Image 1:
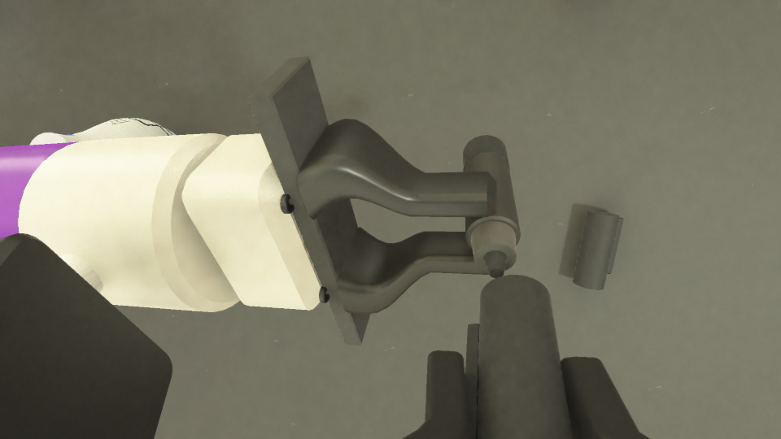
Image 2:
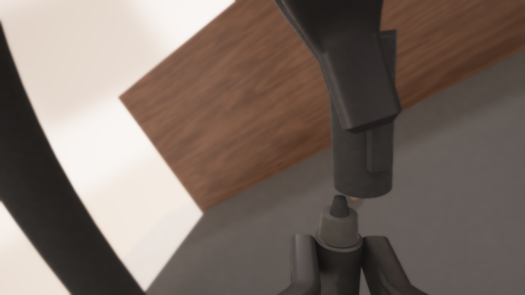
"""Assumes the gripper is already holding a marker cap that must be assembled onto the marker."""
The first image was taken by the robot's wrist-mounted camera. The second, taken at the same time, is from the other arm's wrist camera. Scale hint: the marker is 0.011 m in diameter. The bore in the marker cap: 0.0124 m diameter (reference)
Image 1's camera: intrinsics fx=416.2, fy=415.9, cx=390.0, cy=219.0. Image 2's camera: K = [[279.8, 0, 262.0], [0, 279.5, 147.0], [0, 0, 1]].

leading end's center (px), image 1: [514, 298]
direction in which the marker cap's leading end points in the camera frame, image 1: [0.19, -0.58, 0.79]
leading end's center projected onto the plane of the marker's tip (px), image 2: [361, 191]
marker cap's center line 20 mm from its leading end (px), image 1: [519, 372]
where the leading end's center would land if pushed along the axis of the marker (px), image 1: [513, 292]
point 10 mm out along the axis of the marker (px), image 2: [341, 163]
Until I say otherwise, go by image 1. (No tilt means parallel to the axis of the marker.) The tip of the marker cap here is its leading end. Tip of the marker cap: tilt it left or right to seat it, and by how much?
Left by 3°
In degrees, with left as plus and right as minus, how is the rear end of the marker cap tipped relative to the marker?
+3°
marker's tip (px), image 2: [340, 197]
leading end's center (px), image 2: [361, 185]
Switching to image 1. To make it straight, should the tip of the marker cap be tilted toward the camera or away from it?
The tip should be tilted 5° toward the camera.
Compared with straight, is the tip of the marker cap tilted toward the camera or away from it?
The tip is tilted 5° away from the camera.
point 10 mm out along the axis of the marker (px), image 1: [500, 308]
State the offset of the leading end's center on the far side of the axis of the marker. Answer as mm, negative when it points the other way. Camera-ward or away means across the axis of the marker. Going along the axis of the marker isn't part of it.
7
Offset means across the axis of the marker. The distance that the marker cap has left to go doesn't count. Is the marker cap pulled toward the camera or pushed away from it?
pushed
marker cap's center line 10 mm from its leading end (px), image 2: [361, 152]
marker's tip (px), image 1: [496, 273]
